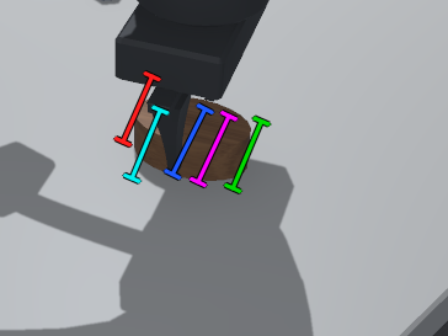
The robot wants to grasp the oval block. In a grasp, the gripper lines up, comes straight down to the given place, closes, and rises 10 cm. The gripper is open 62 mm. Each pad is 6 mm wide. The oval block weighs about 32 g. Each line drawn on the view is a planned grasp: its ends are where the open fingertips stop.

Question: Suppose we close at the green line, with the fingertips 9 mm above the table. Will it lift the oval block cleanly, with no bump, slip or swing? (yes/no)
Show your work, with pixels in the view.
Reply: Open fingertips: (232, 188) and (261, 121)
Way in: clear.
The fingers overlap it by 16 mm from their tips.
They meet a corner or a slope.
That's too steep for friction to hold.
Answer: no
